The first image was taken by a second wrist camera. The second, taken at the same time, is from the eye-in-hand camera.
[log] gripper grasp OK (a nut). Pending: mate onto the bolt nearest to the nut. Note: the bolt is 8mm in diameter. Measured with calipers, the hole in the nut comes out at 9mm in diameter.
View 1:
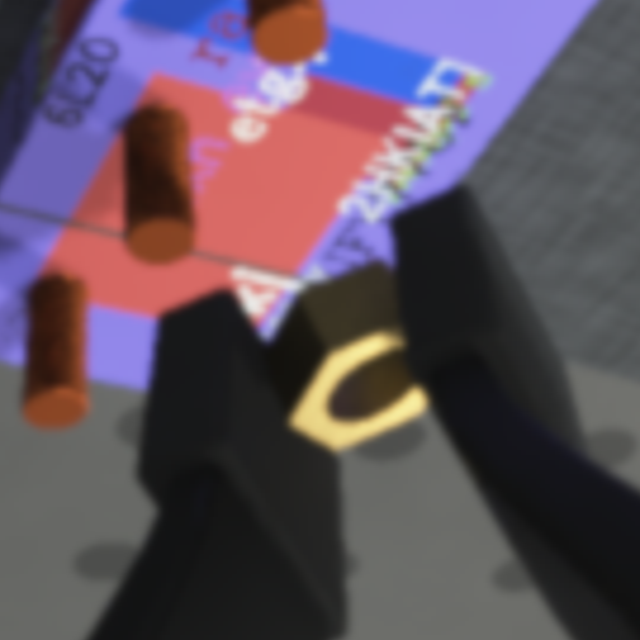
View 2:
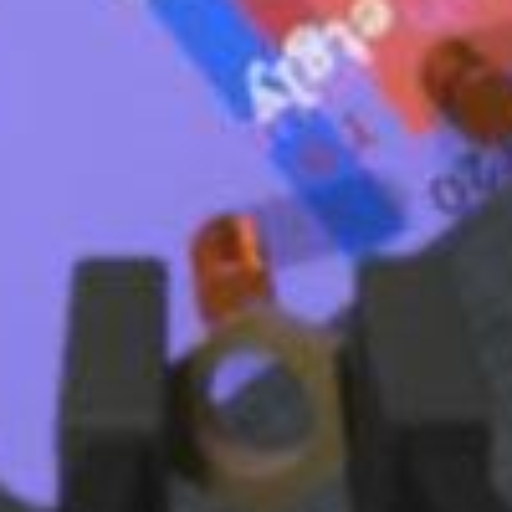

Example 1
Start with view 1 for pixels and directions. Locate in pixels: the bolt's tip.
(289, 39)

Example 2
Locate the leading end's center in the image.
(339, 319)

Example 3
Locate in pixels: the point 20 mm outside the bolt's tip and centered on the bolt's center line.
(314, 193)

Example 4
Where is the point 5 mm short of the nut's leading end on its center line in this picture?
(366, 367)

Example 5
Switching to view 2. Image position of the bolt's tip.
(236, 304)

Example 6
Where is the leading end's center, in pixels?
(270, 393)

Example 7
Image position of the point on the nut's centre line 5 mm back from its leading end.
(257, 409)

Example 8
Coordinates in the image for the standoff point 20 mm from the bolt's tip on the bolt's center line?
(250, 385)

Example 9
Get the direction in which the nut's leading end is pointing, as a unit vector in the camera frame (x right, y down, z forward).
[0.21, 0.06, 0.98]

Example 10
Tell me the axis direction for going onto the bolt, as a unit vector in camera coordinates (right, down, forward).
[-0.06, -0.09, 0.99]

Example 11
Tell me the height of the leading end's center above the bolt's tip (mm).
31 mm

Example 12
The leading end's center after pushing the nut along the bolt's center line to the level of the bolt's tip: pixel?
(244, 267)

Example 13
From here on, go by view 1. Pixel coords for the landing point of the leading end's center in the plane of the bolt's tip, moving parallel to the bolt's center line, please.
(298, 66)

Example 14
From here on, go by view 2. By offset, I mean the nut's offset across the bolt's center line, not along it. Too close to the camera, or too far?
Too close.

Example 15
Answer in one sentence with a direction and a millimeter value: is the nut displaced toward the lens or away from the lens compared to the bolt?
It is displaced 3 mm toward the lens.

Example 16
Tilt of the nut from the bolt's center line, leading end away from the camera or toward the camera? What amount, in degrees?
away, 12°

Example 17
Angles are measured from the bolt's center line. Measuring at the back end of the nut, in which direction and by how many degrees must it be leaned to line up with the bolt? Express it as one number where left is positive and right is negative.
-14°

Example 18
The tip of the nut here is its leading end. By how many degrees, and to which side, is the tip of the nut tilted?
14° to the right

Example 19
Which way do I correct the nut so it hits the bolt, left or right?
left

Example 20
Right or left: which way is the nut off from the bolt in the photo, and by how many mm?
Right, 1 mm
